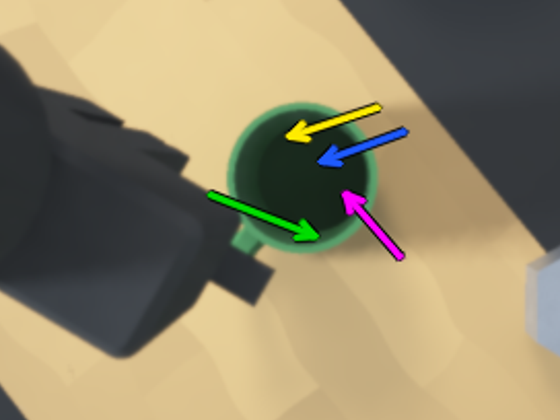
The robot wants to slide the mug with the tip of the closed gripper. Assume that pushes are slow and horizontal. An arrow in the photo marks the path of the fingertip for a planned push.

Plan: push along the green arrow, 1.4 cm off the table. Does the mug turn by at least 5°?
Yes.
